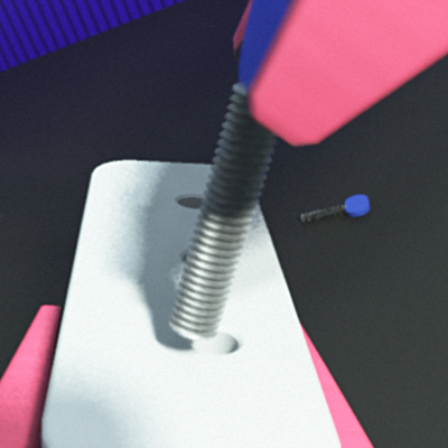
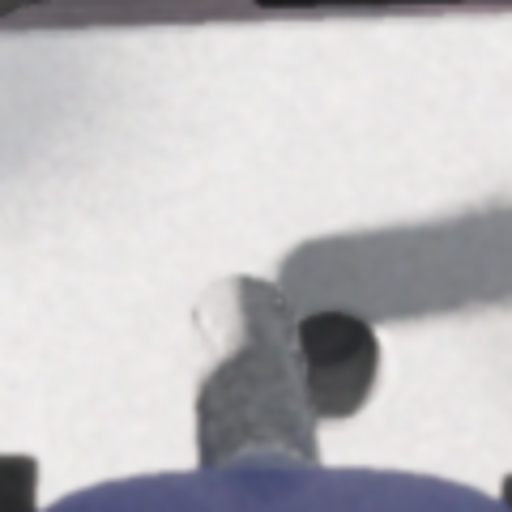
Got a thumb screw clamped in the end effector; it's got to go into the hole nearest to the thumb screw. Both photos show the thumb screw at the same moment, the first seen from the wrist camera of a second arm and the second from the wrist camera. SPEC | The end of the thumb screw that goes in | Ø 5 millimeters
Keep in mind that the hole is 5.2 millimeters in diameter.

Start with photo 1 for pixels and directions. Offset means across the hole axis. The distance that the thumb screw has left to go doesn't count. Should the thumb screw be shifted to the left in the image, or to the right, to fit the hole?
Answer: It should be shifted to the right.

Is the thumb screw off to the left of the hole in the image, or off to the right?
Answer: It's off to the left.

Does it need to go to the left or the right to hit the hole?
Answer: right

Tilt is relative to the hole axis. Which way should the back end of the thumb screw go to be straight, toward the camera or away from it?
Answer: Toward the camera, by 2.6°.

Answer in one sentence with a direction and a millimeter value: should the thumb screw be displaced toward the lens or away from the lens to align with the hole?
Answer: It should be displaced 4.4 mm away from the lens.

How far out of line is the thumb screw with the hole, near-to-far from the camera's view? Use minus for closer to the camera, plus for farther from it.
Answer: -4.4 mm

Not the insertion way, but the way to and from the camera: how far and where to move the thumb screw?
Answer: 4.4 mm farther from the camera

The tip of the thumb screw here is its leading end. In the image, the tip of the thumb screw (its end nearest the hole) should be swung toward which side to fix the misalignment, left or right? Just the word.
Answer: right
